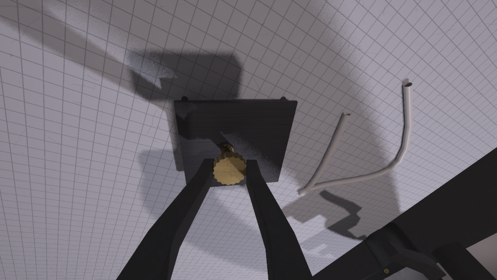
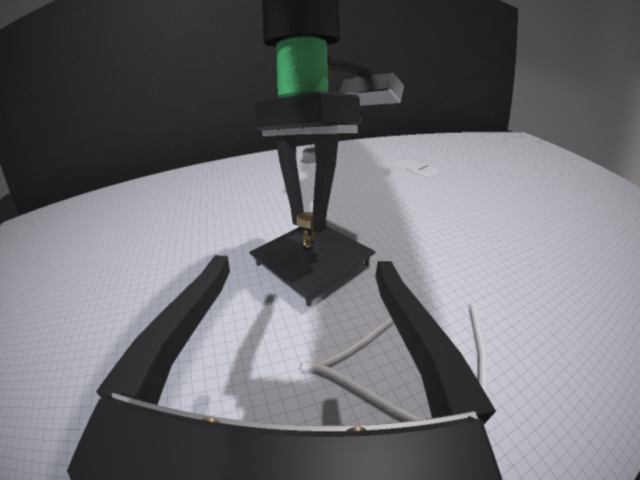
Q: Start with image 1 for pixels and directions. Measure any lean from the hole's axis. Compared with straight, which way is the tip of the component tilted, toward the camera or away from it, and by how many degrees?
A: Away from the camera, 9°
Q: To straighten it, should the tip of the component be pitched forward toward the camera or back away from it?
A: The tip should be pitched forward toward the camera.
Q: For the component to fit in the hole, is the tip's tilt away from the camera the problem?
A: Yes
